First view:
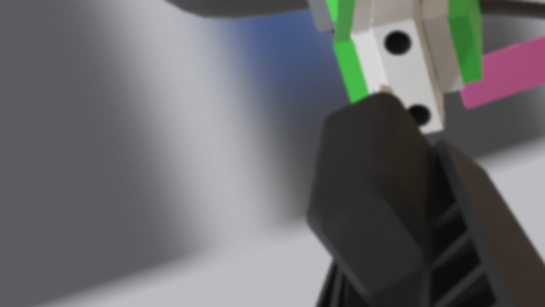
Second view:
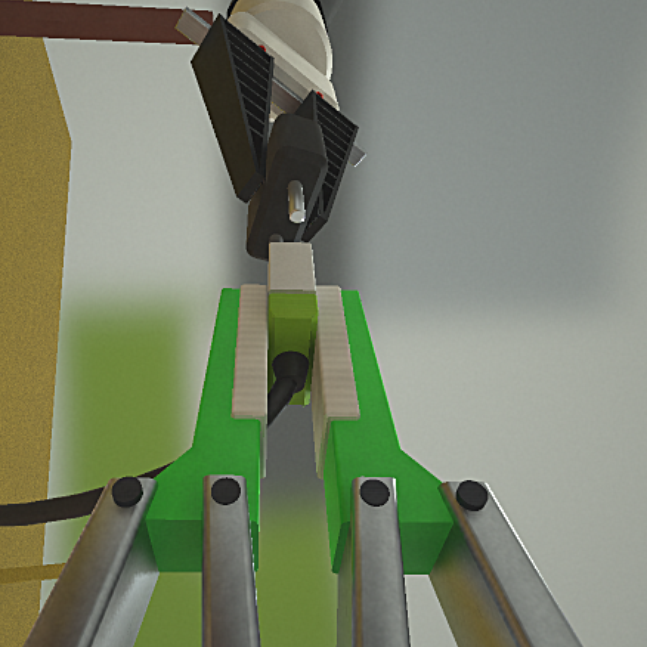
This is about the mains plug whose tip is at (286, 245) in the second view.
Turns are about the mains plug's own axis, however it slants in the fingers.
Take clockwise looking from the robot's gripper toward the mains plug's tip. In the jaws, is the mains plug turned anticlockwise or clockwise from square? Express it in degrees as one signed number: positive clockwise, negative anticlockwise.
20

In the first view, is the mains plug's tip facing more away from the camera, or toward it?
Away
